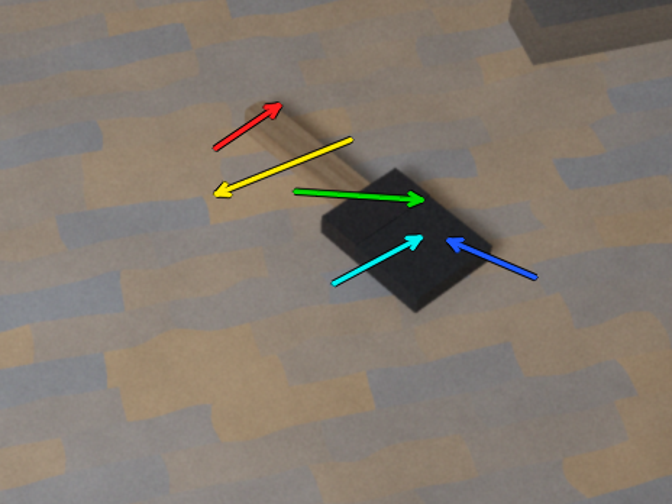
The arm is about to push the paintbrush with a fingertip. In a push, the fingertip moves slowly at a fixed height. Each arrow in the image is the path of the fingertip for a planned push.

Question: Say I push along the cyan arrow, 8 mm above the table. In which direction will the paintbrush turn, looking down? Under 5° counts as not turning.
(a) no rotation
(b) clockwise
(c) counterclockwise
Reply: c
